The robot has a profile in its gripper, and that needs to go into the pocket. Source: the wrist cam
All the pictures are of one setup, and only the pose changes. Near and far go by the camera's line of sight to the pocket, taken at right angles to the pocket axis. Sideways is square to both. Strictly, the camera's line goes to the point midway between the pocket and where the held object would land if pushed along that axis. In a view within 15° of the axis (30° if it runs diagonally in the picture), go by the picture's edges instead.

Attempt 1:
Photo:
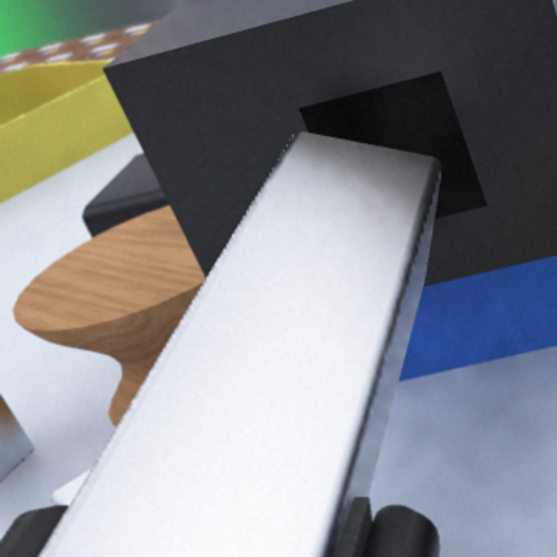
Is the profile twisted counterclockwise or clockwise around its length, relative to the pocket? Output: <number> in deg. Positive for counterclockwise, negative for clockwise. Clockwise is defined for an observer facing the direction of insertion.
-27

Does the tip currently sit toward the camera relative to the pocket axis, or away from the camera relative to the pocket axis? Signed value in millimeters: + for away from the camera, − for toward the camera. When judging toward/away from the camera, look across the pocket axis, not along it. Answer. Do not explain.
4.7

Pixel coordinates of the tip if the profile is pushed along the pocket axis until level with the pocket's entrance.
[373, 181]

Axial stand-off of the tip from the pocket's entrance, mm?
10.4 mm

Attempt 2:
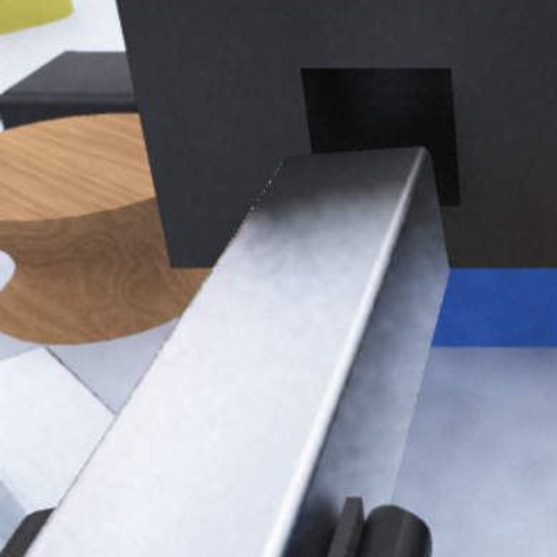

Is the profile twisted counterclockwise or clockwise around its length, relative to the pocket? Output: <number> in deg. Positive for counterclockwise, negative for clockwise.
4

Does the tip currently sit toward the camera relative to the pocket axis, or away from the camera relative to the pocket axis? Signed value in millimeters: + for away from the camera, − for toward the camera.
6.5

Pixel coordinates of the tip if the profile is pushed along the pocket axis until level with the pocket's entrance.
[383, 184]

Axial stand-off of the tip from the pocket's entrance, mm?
12.4 mm

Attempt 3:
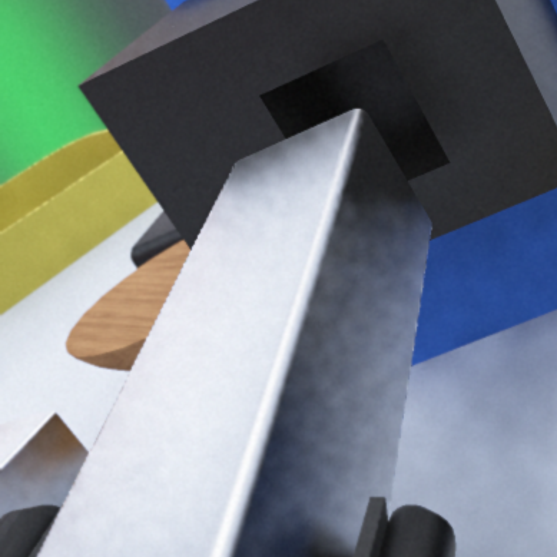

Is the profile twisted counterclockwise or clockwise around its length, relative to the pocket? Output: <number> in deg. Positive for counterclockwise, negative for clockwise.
-1

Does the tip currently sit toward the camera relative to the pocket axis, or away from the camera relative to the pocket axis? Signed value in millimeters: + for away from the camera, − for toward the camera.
1.0

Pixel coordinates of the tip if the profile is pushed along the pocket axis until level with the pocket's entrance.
[363, 140]

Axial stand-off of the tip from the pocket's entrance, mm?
21.3 mm

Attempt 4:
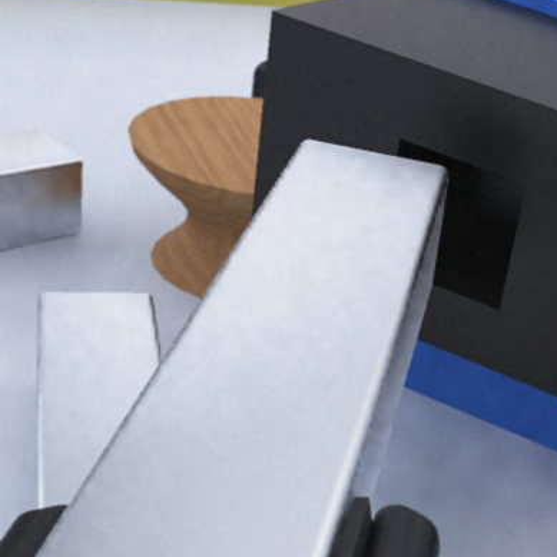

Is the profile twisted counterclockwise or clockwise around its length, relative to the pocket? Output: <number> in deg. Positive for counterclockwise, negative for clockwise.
1

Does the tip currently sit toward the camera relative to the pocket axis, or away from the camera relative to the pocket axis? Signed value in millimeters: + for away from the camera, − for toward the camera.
0.2

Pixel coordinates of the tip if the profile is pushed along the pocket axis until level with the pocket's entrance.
[425, 187]

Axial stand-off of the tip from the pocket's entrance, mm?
16.5 mm

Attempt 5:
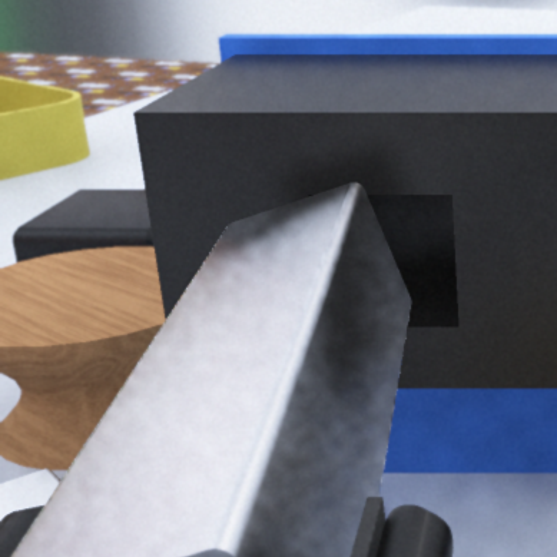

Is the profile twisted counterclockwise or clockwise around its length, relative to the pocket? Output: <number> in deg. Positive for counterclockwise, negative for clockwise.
18

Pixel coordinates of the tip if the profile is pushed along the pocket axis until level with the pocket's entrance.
[338, 241]

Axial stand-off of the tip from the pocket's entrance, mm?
11.4 mm

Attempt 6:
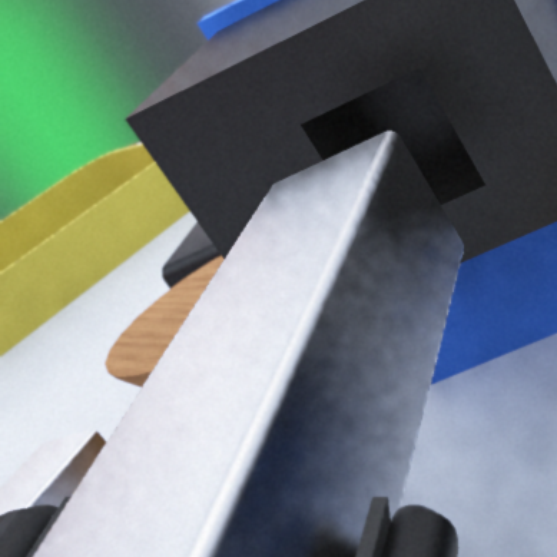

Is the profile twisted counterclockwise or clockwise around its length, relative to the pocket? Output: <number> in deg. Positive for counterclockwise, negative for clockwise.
0

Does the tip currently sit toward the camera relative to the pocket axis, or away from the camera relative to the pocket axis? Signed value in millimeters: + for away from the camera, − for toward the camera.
-0.3

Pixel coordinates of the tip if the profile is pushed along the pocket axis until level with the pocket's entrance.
[396, 154]

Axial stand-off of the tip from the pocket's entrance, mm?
24.1 mm
